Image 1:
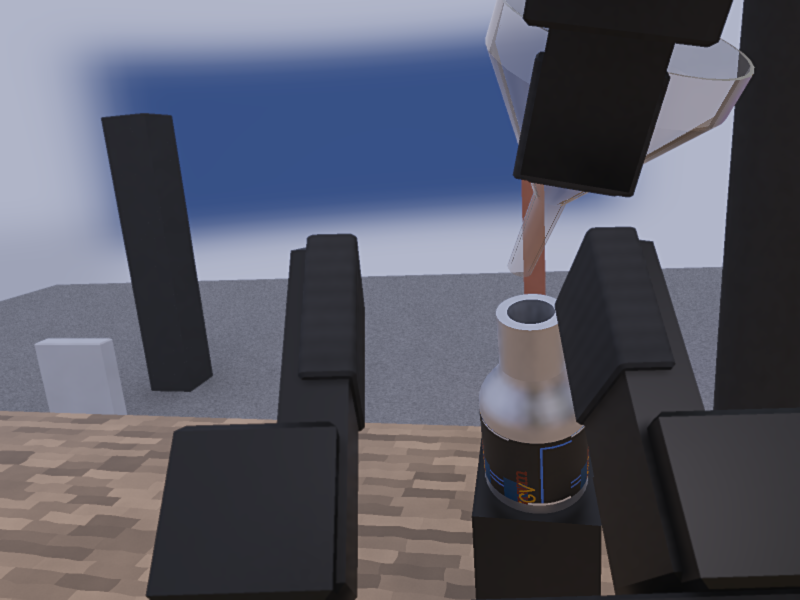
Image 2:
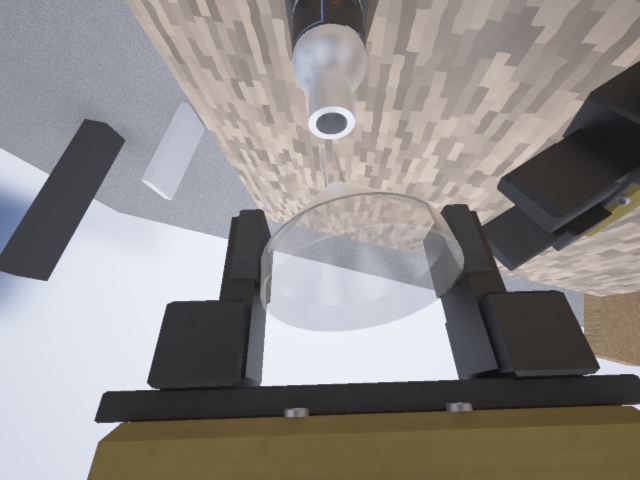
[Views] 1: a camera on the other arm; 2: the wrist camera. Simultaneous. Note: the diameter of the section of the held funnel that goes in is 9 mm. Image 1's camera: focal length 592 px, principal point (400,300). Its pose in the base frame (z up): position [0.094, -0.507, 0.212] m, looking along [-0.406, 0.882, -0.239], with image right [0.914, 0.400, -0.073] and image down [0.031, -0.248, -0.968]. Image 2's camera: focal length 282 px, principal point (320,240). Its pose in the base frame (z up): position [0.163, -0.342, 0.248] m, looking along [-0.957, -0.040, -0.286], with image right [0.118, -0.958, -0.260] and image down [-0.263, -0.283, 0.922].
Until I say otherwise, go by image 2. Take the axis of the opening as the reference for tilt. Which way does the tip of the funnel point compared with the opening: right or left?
Left
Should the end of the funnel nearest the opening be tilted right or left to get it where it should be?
right
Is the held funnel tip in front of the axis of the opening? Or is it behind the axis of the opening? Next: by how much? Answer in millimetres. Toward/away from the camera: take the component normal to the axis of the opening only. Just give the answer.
3 mm behind
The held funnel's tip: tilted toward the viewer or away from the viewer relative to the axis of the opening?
Away
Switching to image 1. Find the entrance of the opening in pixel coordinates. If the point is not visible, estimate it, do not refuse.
(530,311)
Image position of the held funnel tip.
(519,268)
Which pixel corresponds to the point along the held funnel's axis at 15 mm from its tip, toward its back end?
(537,226)
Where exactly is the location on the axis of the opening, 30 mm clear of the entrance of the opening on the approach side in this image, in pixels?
(527,217)
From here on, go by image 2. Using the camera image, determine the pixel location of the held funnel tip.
(327,153)
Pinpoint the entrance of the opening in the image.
(331,124)
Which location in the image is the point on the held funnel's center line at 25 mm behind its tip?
(336,191)
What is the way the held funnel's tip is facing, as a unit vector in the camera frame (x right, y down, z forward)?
[-0.12, -0.76, 0.64]
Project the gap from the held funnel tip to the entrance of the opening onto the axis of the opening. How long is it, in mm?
13 mm
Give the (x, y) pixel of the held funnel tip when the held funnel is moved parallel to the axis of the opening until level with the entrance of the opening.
(326,128)
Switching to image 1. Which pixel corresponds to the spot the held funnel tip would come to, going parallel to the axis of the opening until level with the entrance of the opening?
(520,307)
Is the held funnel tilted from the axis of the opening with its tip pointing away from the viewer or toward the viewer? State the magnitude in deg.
9 deg away
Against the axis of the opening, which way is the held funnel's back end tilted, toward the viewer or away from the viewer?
Toward
